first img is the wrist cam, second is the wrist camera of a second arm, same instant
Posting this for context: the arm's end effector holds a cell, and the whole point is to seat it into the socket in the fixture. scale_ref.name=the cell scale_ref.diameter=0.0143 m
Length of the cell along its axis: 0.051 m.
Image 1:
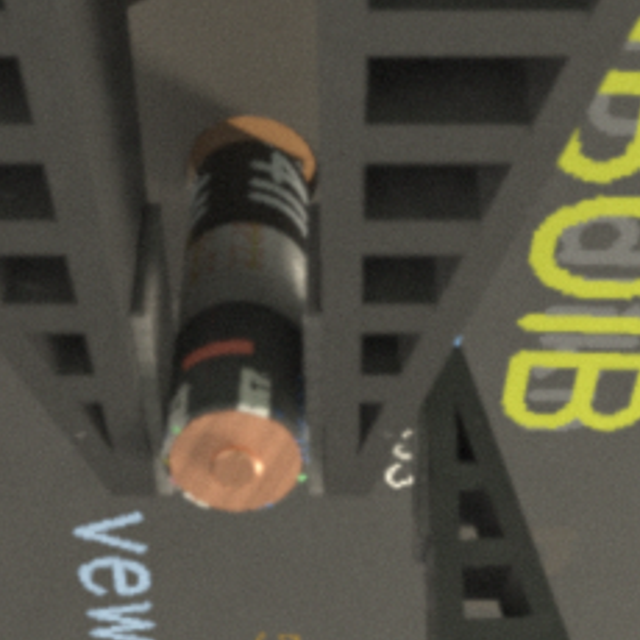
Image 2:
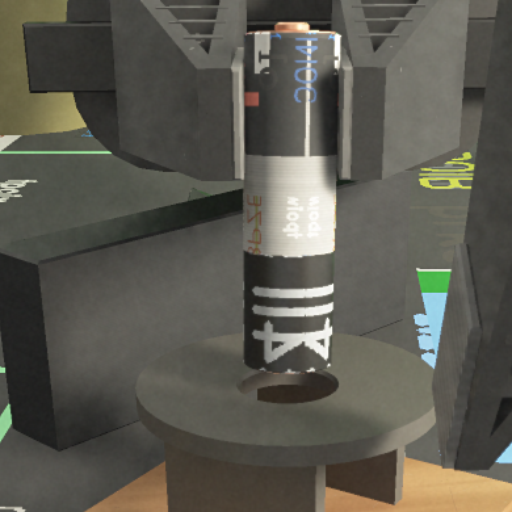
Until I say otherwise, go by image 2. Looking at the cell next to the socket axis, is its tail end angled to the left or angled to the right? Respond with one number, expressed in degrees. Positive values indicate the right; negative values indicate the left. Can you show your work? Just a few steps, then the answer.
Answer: Leading end at (287, 364)
50 mm back along its center line: (292, 32)
If it were straight, that would be at (287, 33)
The difference has a component of 4.8 px to the right
At about 6.9 px/mm, that's 4.8 / 6.9 = 0.7 mm
Its tail end leans asin(0.7 / 50) = 1° that way, so its leading end points to the left
Final answer: 1

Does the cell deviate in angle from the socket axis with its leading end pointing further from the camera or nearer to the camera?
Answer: Nearer

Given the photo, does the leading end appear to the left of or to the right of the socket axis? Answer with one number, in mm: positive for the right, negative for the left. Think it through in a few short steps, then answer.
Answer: Leading end at (287, 364), socket at (287, 383)
Gap along the axis ≈ 3.4 mm
Pushed straight in, it lands at (287, 383)
Its miss has a component of 0.0 px to the left
Scale that way ≈ 6.07 px/mm
Offset = 0.0 / 6.07 = 0.0 mm
Final answer: 0.0

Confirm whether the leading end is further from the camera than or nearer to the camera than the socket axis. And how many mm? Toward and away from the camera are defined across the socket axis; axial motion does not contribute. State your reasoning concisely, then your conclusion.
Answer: Image 2: leading end at (287, 364), socket at (287, 383)
Image 1: leading end at (250, 190), socket at (251, 173)
Let g be the gap along the axis, d the offset away from image 2's camera, and s the offset to the right in image 2
s ≈ 0.0 mm
In image 2 it looks 3.1 mm out along the axis: 0.93 g + 0.38 d = 3.1
In image 1 it looks 2.1 mm out along the axis: 0.62 g - 0.78 d - 0.07 s = 2.1
Solving: g = 3.3 mm, d = 0.0 mm
Final answer: 0.0 mm
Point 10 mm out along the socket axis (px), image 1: (248, 226)
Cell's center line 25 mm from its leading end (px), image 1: (243, 311)
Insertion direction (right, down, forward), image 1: [0.00, -0.79, 0.61]
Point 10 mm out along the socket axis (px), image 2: (287, 325)
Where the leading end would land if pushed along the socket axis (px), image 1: (251, 173)
